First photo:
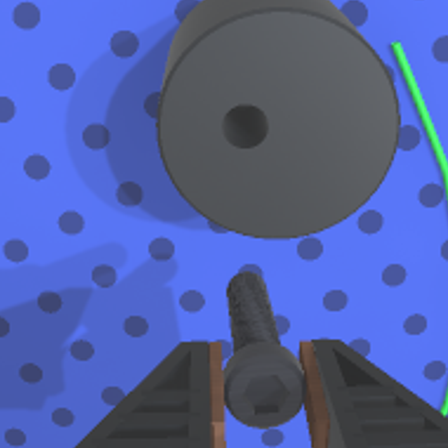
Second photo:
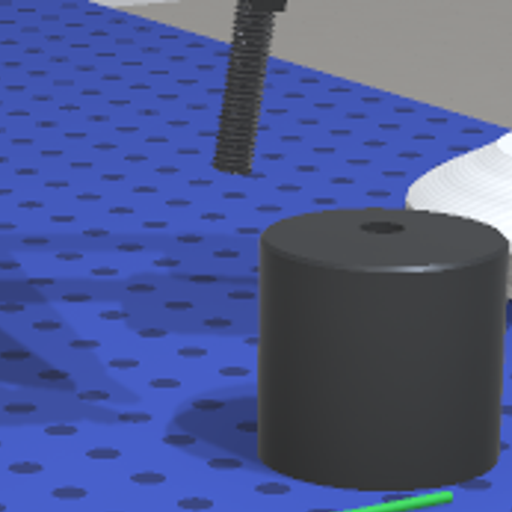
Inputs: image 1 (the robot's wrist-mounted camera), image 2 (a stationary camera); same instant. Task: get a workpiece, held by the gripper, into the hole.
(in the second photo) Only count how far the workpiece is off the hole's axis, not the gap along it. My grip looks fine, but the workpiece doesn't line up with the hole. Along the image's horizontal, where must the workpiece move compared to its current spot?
To the right of it.
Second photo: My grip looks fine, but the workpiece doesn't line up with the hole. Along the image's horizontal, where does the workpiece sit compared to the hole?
To the left of it.
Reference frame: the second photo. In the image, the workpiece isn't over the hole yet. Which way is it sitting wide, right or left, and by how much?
Left, 29.1 mm
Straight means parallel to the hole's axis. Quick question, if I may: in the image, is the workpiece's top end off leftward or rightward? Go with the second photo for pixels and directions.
It is off 7.9° rightward.
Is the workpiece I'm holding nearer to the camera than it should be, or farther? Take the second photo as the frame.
It's nearer than it should be.
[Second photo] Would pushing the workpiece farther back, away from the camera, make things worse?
No
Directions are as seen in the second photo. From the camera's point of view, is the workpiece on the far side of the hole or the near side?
The near side
